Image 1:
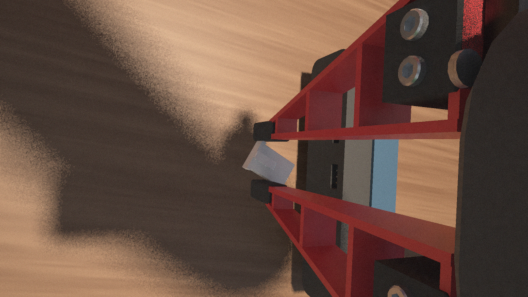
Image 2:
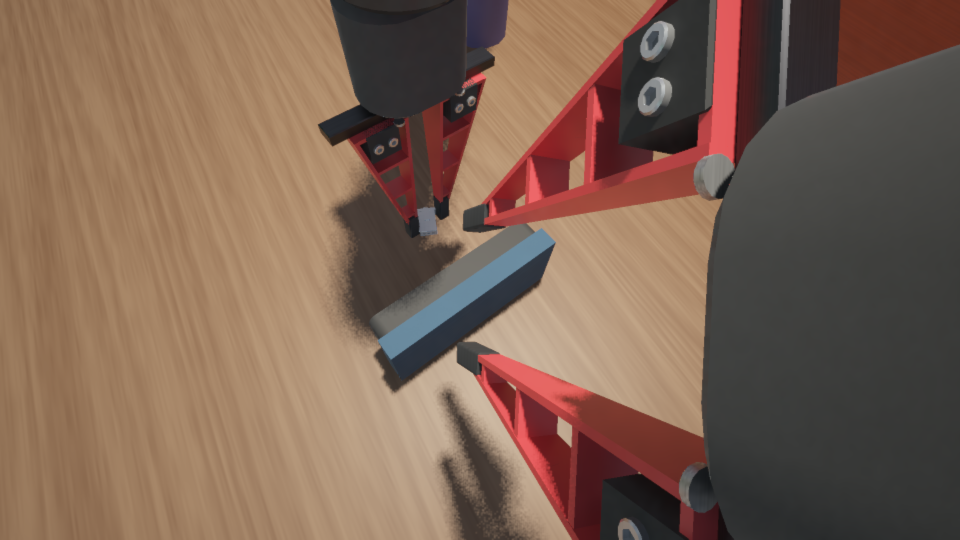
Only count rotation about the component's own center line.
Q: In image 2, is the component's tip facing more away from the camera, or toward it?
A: Toward
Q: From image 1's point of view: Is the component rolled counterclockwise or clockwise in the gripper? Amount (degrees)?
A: Clockwise, 0.5°
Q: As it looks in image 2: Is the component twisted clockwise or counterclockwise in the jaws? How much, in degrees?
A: Counterclockwise, 0.5°
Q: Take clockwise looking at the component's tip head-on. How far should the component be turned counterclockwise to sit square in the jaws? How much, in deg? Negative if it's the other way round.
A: -0.5
